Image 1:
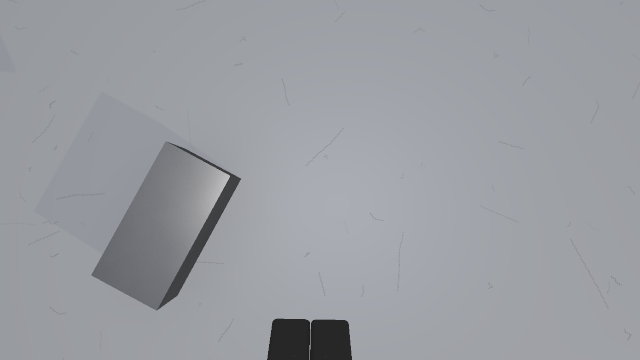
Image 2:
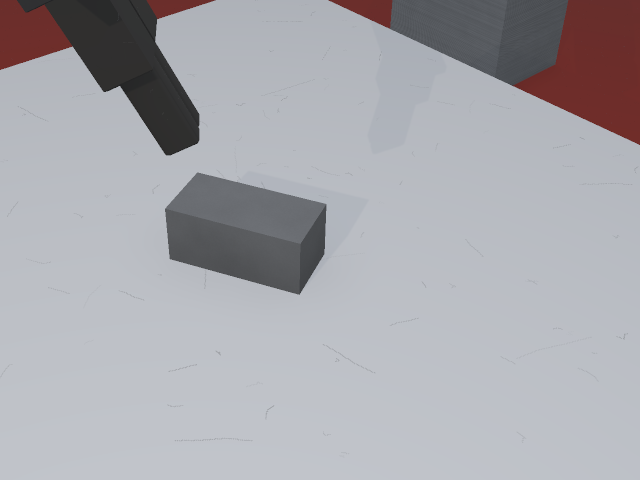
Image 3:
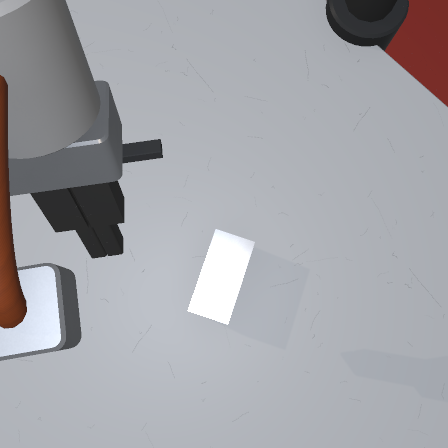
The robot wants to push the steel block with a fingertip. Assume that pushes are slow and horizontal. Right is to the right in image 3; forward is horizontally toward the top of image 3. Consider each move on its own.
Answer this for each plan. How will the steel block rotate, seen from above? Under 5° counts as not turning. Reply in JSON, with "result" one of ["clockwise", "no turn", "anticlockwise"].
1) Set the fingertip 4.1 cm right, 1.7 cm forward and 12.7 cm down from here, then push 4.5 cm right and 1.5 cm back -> {"result": "clockwise"}
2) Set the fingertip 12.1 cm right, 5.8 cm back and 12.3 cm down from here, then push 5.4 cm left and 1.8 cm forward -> {"result": "clockwise"}
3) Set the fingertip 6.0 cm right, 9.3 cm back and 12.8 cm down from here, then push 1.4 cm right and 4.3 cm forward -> {"result": "no turn"}
